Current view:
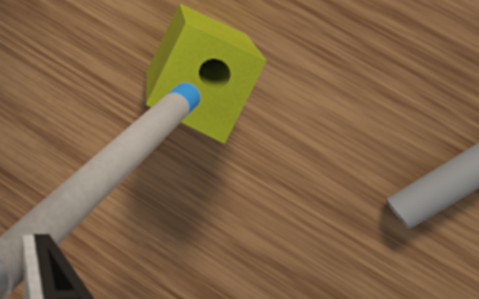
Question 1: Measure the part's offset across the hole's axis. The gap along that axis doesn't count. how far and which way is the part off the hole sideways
9.4 mm left

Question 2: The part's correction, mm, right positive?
9.4 mm

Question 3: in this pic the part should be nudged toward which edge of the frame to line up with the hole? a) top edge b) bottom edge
a

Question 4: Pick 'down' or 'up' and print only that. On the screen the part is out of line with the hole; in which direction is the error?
down

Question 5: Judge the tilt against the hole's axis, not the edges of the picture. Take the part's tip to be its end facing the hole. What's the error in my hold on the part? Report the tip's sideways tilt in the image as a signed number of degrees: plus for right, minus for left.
20°

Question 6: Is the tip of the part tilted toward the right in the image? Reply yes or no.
yes

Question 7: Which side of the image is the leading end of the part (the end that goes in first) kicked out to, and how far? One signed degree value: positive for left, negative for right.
-20°

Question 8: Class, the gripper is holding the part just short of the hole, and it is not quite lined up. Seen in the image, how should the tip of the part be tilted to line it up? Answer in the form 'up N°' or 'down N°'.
down 3°
